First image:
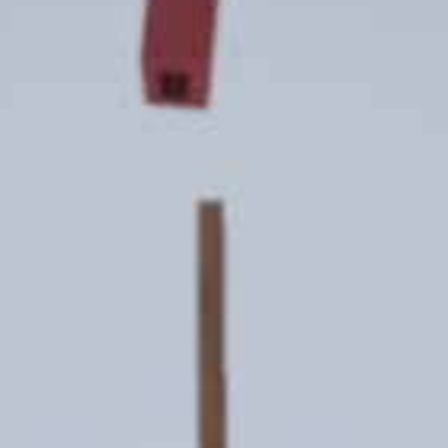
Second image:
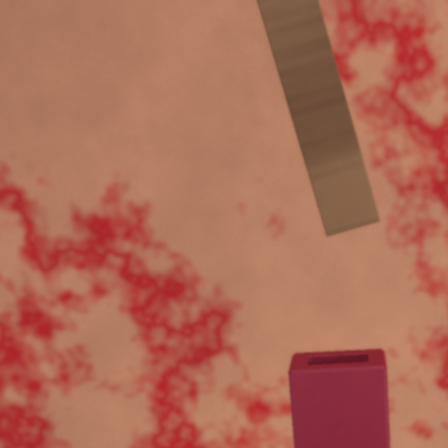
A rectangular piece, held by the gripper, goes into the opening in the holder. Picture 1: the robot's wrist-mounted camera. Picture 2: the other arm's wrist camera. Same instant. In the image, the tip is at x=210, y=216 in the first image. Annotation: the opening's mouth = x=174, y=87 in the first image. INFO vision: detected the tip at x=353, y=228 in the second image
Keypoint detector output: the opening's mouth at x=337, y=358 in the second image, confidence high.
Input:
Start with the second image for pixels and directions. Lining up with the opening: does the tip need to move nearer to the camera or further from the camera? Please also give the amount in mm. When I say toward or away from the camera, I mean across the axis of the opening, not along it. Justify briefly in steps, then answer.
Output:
The second image: tip at x=353, y=228, opening at x=337, y=358
The first image: tip at x=210, y=216, opening at x=174, y=87
Let g be the gap along the axis, d the offset away from the second image's camera, and s the offset to the right in the second image
s ≈ 3.1 mm
In the second image it looks 17.2 mm out along the axis: 0.96 g + 0.28 d = 17.2
In the first image it looks 6.5 mm across the axis (right is positive): 0.99 d + 0.1 s = 6.5
Solving: g = 16.1 mm, d = 6.3 mm
Answer: Nearer, 6.3 mm
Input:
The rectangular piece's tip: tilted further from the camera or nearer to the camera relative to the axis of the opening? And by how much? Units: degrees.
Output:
Nearer, 6°
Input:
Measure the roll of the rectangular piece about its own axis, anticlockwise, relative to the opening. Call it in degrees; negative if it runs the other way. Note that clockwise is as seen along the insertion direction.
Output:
-1
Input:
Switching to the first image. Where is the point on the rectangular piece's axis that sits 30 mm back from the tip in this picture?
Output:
x=211, y=421
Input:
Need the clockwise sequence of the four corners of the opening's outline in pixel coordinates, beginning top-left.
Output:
x=157, y=70, x=189, y=73, x=191, y=102, x=160, y=100
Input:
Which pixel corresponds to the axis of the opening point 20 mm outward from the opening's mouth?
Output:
x=159, y=232
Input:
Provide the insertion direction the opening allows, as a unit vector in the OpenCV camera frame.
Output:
[0.10, -0.99, 0.14]
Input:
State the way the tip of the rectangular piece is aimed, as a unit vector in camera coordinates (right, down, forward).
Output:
[0.00, -0.93, 0.37]
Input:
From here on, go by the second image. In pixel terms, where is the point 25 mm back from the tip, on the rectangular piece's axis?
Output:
x=298, y=37
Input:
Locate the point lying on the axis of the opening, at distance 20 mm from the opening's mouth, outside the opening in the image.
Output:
x=328, y=205
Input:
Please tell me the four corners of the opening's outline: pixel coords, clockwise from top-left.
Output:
x=308, y=356, x=367, y=353, x=368, y=361, x=306, y=364
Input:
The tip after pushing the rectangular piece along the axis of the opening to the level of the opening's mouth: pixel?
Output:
x=360, y=345
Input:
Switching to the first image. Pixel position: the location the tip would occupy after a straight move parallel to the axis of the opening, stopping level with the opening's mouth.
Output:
x=222, y=101
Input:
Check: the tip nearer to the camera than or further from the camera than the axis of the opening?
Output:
Further
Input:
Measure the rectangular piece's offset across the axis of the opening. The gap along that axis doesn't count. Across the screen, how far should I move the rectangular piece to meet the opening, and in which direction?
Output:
6.4 mm to the left
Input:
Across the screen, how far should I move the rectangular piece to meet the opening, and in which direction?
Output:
6.4 mm to the left
